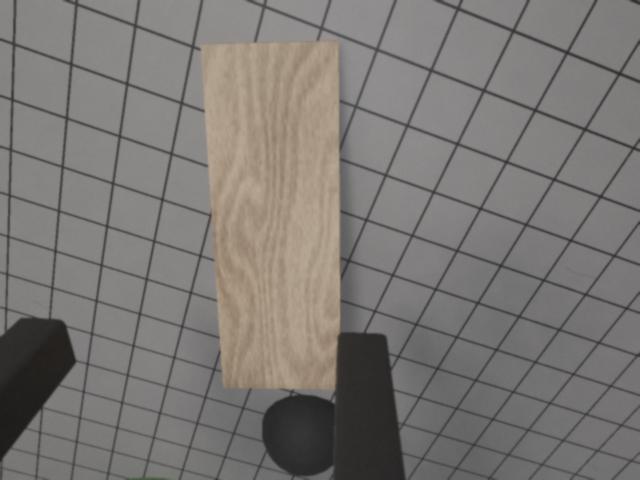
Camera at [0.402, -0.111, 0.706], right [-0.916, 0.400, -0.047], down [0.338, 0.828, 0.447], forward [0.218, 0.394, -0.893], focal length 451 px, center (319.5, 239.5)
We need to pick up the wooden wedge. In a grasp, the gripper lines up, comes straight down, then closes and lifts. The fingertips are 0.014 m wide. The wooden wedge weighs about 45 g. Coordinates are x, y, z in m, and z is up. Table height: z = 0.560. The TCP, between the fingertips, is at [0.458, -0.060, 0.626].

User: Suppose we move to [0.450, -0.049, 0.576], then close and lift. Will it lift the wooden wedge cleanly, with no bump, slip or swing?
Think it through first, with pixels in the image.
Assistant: Open fingertips: [191, 262] and [373, 269]
Their height above the table: 0.016 m
Way in: clear.
The fingers overlap it by 0.006 m from their tips.
Width at the pads: 0.040 m
Once gripped, the pads press on it head-on.
Weight: about 45 g
Center of mass: [281, 261], 0.002 m horizontally from the middle of where it's gripped
The pads can hold that.
Answer: Yes.

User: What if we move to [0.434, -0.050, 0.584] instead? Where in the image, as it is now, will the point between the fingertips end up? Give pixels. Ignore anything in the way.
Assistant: [323, 260]

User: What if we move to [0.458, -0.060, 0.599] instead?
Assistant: [230, 283]
